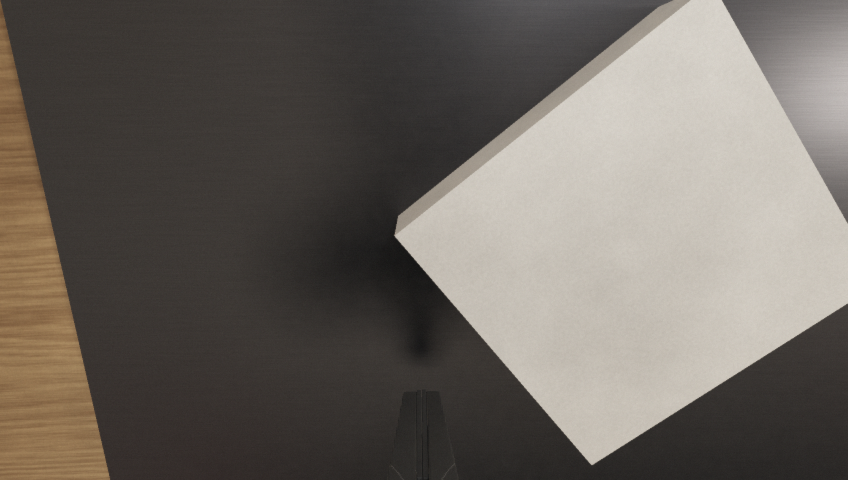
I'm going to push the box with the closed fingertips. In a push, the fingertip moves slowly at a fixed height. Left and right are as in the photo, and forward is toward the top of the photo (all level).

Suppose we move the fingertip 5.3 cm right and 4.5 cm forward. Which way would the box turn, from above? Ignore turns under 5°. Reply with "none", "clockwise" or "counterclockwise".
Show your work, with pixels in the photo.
The push goes from (421, 399) to (609, 259).
In the photo, it goes mostly right.
The center of mass is at (623, 247). Projected to the push's height, it's at (627, 249).
The push's line passes through the center of mass.
Pushing right, through the center of mass, slides it with almost no turn.
Answer: none

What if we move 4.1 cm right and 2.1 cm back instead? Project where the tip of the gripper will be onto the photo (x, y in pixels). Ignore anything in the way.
(548, 453)

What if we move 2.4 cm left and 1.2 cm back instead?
(344, 432)
